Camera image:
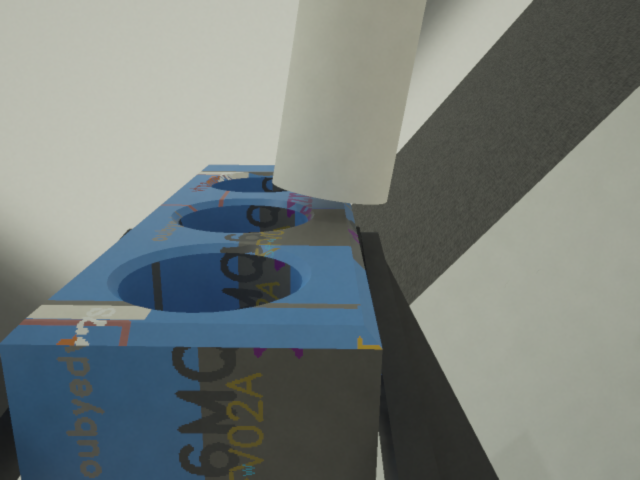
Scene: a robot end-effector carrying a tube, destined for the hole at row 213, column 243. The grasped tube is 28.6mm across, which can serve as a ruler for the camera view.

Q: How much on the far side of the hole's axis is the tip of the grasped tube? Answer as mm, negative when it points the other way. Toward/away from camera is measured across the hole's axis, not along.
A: 5

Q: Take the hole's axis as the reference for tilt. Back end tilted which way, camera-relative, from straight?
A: Away from the camera.

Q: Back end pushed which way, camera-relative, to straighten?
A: Toward the camera.

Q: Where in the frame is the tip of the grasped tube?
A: (329, 190)

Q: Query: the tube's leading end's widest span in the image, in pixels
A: 116 px

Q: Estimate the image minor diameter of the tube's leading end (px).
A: 17 px

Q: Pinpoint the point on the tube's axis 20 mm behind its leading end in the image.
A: (343, 108)

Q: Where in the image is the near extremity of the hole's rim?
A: (238, 231)

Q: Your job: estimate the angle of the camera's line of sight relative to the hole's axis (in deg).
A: 76 deg

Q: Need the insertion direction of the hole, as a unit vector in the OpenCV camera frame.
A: [-0.01, 0.96, 0.29]

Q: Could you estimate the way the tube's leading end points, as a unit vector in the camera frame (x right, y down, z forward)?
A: [-0.16, 0.96, 0.23]

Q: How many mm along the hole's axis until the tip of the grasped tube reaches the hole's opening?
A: 5 mm

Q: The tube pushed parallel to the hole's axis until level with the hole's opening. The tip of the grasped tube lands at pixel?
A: (329, 208)

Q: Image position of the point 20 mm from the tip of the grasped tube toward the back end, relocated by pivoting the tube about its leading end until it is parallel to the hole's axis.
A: (331, 107)
